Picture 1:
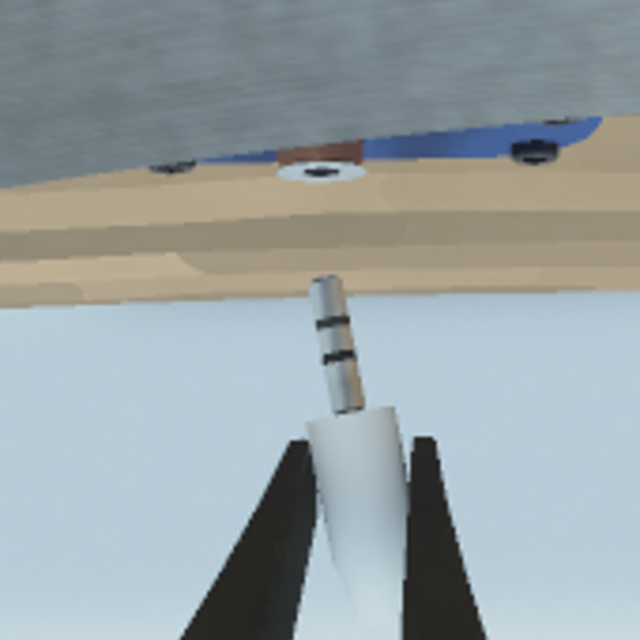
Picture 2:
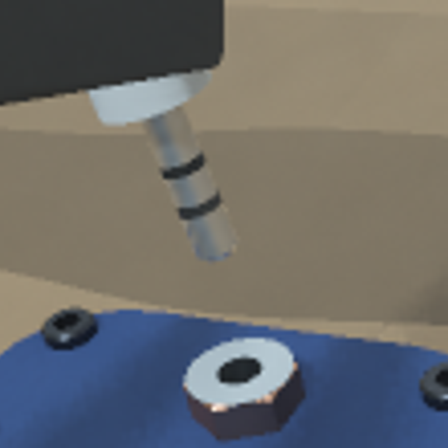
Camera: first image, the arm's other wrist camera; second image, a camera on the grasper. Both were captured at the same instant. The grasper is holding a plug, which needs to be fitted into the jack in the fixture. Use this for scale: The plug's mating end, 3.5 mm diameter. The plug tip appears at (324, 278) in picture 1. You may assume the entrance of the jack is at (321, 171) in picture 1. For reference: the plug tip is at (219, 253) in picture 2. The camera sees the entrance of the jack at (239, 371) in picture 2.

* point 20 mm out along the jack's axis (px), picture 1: (324, 369)
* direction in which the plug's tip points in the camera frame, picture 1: [-0.19, -0.98, 0.00]
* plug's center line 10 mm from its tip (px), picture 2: (173, 142)
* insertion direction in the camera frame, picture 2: [0.19, 0.92, 0.35]
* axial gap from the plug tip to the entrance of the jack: 10.7 mm
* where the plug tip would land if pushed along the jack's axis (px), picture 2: (247, 361)
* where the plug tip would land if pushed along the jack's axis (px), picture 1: (322, 174)

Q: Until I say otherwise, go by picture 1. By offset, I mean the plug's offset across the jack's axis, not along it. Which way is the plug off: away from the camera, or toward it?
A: away

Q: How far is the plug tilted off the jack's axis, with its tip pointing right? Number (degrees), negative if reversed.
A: -10

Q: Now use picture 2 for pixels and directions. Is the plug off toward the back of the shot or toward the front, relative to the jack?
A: Toward the back

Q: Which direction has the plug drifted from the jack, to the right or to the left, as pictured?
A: It has drifted to the right.
